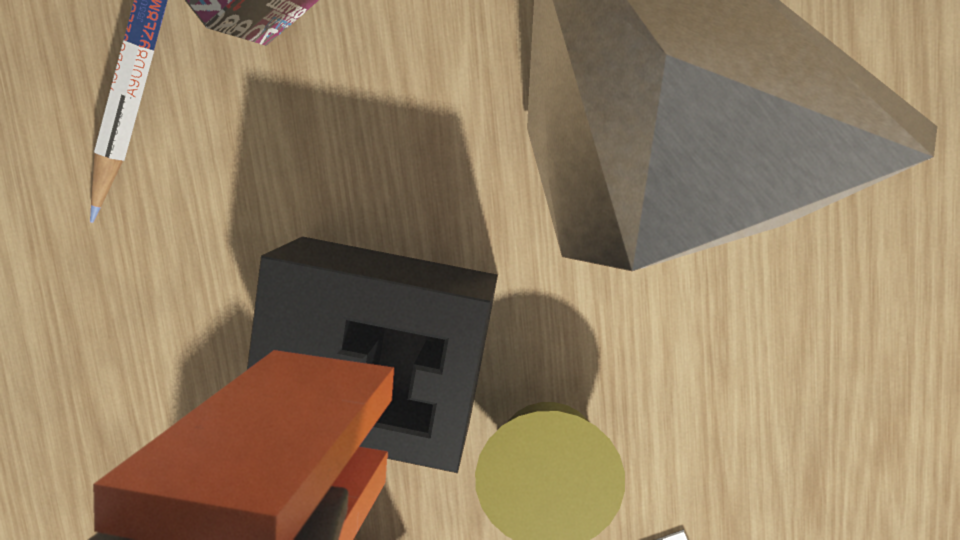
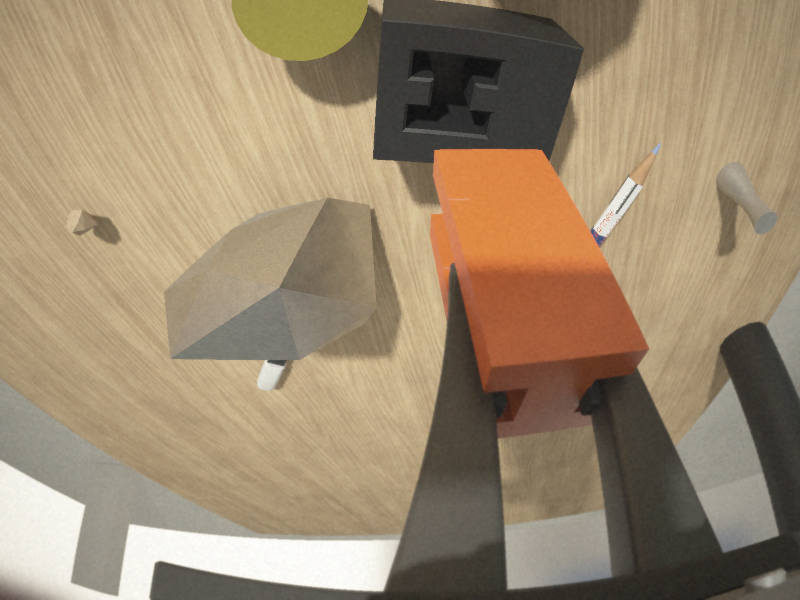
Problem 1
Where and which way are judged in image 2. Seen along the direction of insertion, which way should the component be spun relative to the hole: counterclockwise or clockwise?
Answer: It should be spun clockwise.

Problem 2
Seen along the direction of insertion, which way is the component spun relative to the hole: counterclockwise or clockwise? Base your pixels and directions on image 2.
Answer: It's spun counterclockwise.

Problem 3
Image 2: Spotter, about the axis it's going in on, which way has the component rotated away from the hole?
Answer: Counterclockwise

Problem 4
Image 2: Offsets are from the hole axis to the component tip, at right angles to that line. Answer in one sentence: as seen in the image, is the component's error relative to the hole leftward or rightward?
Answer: Its error is rightward.

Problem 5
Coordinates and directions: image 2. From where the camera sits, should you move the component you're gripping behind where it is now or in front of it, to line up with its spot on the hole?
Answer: In front

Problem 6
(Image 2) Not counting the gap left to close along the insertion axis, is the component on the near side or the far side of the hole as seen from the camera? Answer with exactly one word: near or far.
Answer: far

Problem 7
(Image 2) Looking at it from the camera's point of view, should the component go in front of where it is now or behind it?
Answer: front

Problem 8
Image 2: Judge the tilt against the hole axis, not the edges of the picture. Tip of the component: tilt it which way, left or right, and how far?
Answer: 4° to the right

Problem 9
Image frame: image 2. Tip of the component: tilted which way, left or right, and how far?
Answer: 4° to the left
